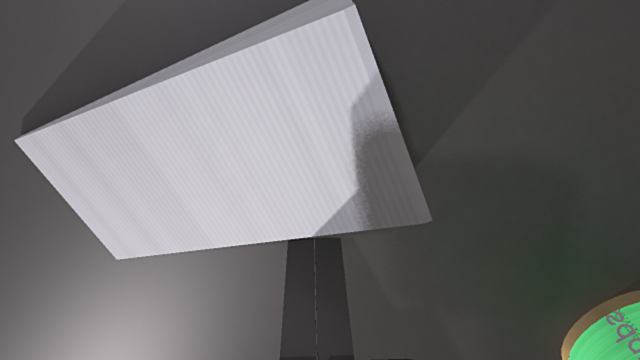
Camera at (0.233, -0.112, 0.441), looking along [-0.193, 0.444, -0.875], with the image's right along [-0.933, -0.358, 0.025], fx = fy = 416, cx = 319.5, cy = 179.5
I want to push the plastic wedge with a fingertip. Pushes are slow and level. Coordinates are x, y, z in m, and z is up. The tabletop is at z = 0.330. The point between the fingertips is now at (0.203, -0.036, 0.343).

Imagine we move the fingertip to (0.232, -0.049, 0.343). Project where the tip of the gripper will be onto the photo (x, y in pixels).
(231, 196)

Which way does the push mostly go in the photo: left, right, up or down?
left

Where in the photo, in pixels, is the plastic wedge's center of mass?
(250, 141)

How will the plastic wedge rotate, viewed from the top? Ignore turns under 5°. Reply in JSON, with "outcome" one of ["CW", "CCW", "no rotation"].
{"outcome": "CW"}
